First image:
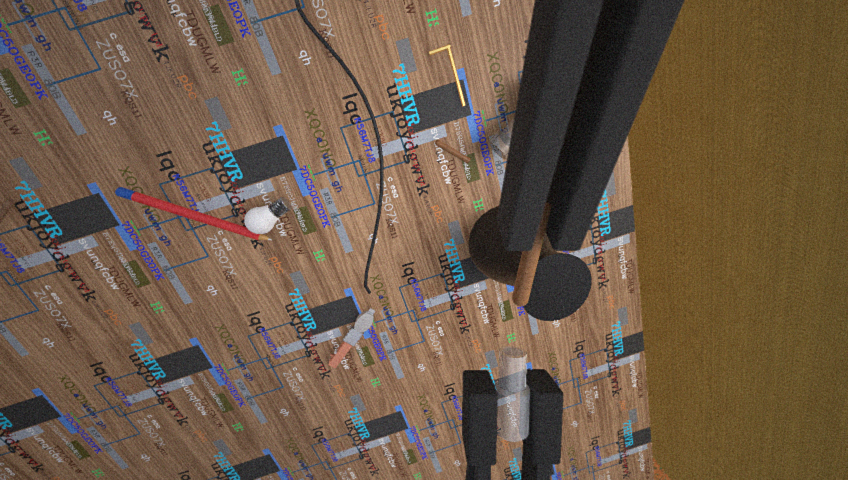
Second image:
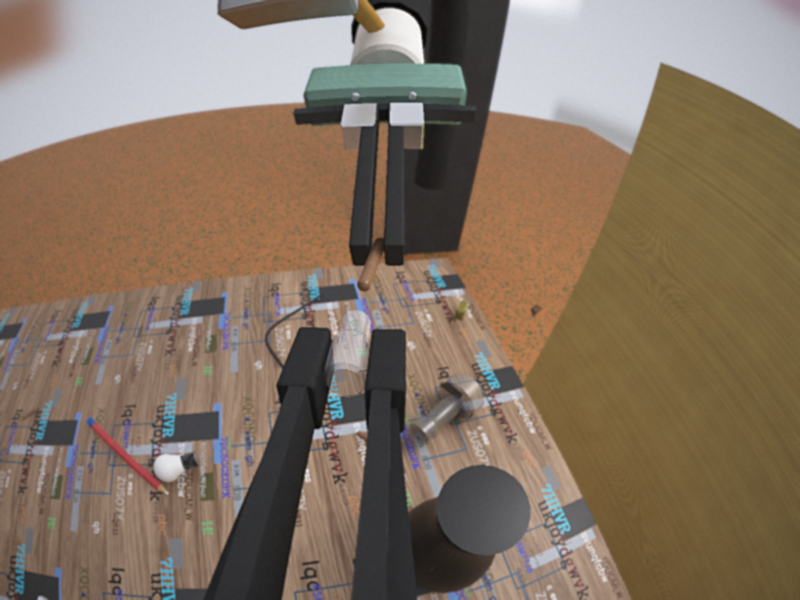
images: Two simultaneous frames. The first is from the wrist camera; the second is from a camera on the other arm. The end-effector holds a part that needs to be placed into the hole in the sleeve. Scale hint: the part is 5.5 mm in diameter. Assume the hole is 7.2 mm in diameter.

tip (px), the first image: (518, 305)
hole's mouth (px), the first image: (512, 351)
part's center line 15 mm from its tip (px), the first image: (528, 265)
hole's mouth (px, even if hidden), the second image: (356, 322)
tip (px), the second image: (362, 288)
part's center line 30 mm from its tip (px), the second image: (377, 249)
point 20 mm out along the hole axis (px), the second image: (361, 294)
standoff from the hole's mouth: 18 mm
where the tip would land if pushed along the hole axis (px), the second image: (357, 314)
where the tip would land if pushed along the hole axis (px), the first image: (516, 356)
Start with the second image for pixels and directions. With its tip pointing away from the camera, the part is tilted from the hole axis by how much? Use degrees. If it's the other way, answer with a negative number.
10.7
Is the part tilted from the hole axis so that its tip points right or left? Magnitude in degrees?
left, 6.1°
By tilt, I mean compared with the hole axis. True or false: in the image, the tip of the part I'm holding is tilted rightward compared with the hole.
False
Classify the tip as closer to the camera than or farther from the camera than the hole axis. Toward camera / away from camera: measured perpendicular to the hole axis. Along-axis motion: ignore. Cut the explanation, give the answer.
closer
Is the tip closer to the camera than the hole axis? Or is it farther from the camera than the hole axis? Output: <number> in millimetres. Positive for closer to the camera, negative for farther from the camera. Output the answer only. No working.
3
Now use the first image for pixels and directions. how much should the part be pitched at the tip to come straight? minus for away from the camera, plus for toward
+6.5°
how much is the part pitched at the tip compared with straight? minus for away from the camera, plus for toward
-6.5°
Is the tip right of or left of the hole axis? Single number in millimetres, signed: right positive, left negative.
1
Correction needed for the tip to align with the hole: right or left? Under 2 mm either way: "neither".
neither
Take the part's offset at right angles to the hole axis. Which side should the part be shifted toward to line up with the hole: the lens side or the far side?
the far side
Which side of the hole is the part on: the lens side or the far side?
the lens side
